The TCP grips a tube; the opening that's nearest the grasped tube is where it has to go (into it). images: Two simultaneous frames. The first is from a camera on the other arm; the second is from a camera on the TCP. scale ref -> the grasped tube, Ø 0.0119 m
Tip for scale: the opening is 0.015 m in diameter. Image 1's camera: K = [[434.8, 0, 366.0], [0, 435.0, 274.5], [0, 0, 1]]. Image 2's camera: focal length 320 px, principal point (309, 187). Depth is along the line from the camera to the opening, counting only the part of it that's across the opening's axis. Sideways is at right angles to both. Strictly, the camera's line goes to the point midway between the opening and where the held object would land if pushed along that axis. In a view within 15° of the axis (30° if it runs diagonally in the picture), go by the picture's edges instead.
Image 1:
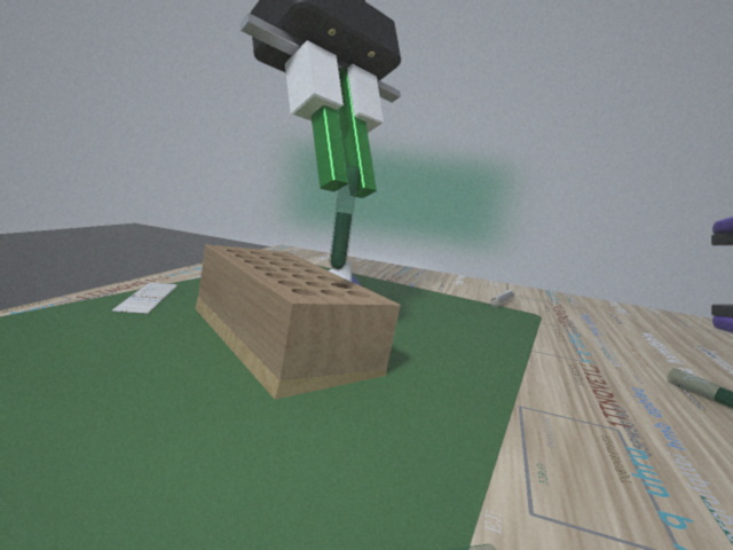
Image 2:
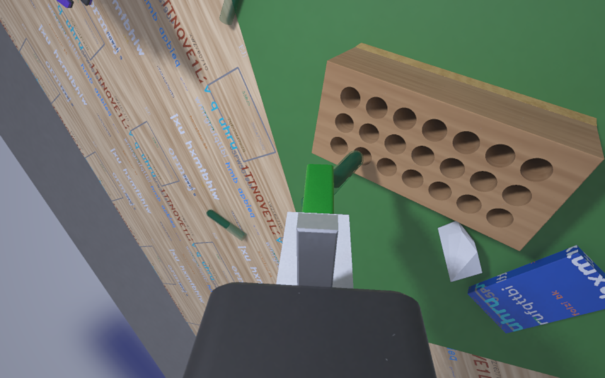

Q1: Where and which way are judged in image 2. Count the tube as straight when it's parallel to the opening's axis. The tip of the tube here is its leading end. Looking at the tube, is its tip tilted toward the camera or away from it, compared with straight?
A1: away

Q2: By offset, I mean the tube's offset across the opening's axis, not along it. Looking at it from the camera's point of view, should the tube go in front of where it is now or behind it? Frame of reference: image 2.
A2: behind
